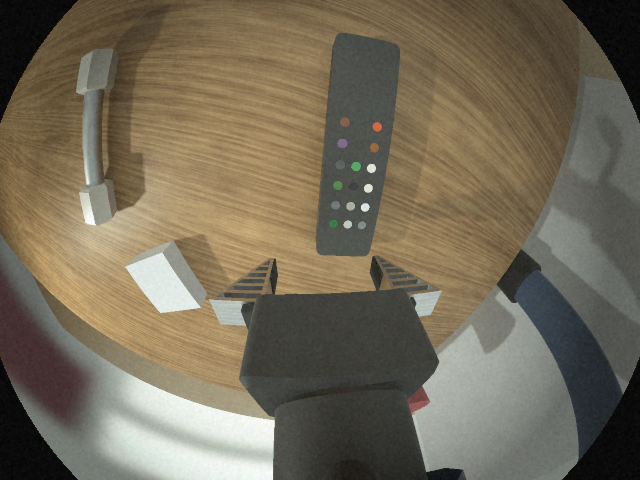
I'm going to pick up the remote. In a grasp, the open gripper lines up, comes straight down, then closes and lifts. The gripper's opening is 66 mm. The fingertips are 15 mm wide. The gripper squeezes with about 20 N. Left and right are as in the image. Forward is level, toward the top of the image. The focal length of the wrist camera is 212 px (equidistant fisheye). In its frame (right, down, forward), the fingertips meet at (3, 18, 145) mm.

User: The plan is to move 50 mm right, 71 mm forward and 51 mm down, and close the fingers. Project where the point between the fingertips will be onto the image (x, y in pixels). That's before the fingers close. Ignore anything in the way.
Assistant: (383, 152)

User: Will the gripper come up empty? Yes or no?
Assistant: Yes
